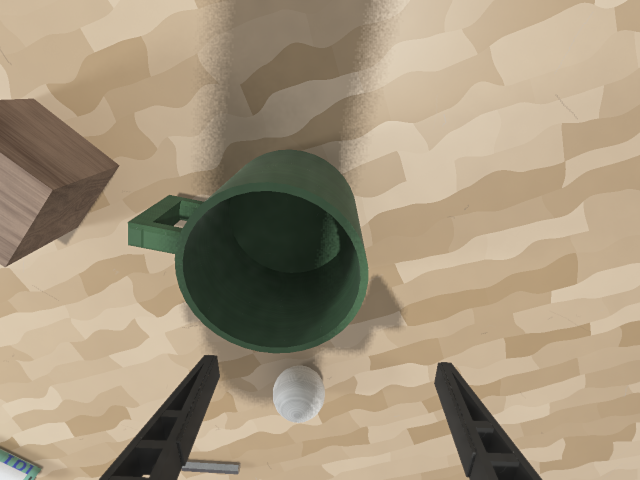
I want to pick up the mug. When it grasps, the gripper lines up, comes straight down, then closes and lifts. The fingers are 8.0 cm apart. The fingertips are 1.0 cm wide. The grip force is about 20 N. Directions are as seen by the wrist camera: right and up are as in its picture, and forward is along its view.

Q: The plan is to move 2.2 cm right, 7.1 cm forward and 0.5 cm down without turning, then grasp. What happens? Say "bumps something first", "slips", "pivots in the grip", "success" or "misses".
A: misses
